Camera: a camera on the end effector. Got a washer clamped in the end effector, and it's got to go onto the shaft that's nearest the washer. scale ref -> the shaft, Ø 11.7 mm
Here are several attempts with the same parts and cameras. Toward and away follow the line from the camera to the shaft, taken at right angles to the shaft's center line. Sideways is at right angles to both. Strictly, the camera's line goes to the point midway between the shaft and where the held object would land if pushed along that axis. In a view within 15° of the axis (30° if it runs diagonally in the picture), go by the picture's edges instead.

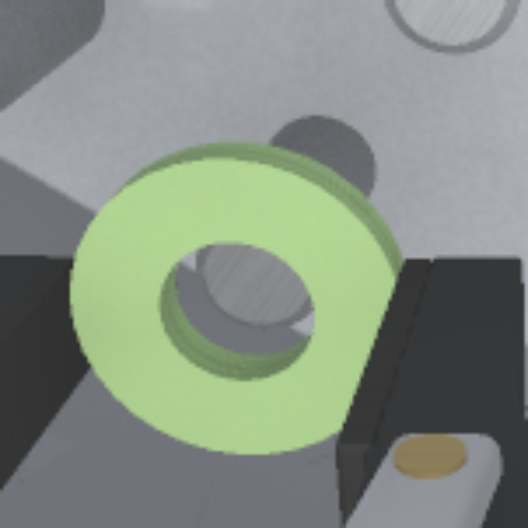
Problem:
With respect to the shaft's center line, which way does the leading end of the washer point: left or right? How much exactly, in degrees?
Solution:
0°
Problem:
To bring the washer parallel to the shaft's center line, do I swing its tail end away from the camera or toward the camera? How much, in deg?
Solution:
0°
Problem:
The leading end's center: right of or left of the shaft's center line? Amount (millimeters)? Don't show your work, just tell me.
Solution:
0 mm
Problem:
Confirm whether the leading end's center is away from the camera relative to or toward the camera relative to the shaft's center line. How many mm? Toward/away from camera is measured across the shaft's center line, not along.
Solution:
0 mm

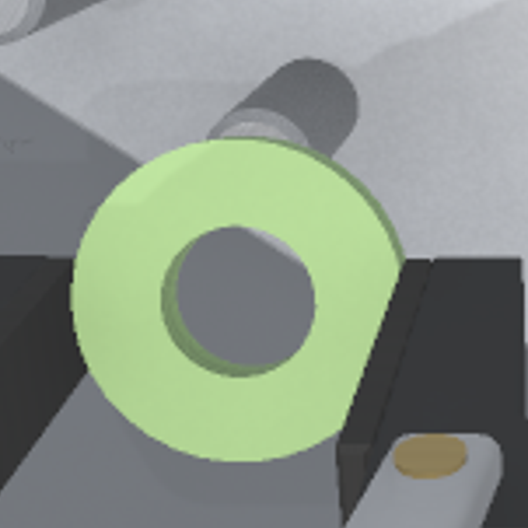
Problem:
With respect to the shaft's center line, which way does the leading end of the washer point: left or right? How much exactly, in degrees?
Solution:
Left, 1°
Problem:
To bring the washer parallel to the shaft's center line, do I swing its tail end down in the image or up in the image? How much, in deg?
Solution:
Down, 11°
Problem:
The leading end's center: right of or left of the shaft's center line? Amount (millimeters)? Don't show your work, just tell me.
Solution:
Right, 7 mm
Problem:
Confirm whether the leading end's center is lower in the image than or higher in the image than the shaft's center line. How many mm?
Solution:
Lower, 4 mm

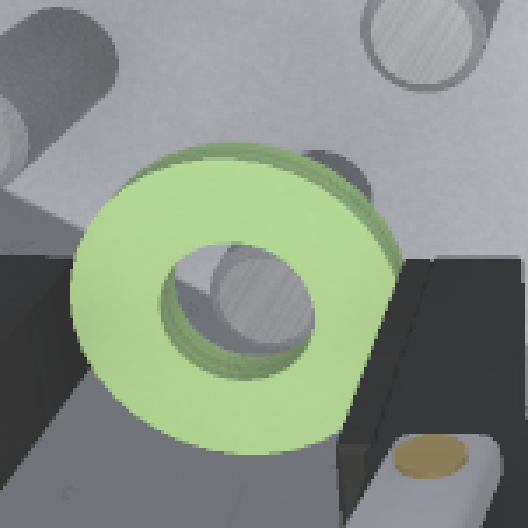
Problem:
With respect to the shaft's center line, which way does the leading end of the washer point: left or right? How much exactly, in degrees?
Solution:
0°
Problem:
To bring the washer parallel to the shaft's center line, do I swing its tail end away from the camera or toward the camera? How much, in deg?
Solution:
0°
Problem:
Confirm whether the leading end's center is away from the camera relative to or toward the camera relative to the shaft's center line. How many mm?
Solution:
Toward, 9 mm

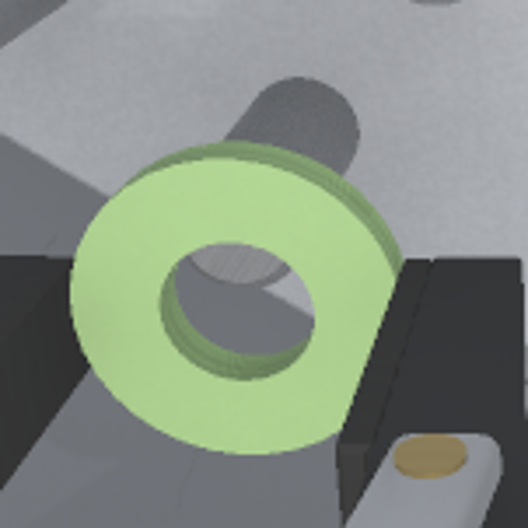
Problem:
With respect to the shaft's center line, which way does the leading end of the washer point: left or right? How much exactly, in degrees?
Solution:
0°
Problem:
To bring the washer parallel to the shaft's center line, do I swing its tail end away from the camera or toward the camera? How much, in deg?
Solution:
0°
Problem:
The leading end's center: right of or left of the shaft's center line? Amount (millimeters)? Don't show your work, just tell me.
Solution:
Right, 4 mm
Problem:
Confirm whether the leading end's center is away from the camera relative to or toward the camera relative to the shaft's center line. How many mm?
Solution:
Away, 3 mm

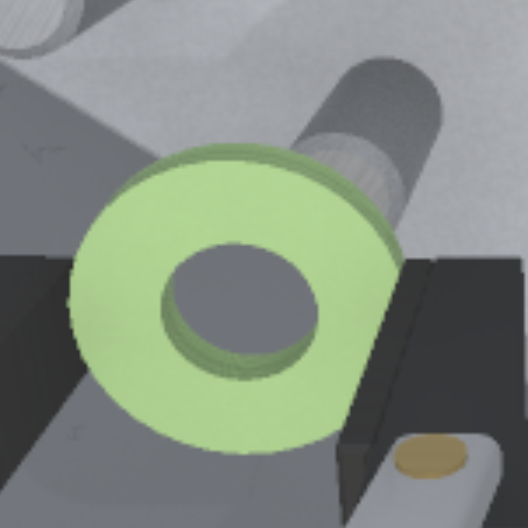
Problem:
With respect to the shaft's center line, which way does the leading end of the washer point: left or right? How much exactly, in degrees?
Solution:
Left, 5°
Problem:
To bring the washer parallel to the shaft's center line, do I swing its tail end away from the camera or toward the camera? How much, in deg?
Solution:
0°
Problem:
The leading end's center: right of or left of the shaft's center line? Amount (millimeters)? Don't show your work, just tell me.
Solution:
Left, 2 mm
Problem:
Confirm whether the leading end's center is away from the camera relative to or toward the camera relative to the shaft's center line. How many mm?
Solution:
Away, 10 mm

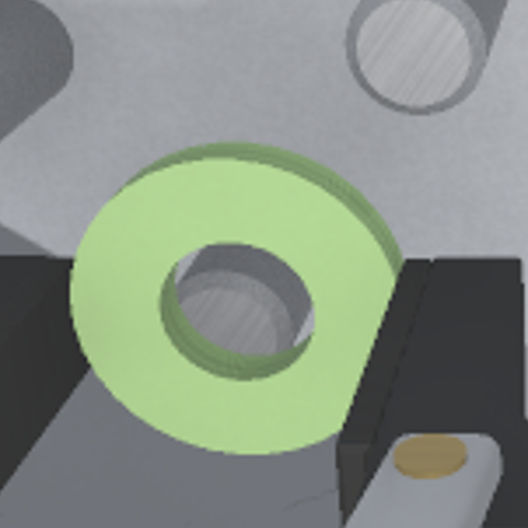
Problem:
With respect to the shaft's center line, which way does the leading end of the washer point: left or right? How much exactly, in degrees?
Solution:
0°
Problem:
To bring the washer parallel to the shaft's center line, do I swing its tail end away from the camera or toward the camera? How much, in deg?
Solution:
0°
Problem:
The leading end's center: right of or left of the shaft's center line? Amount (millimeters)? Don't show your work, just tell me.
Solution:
0 mm
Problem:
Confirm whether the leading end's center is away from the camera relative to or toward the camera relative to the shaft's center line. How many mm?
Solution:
Toward, 5 mm
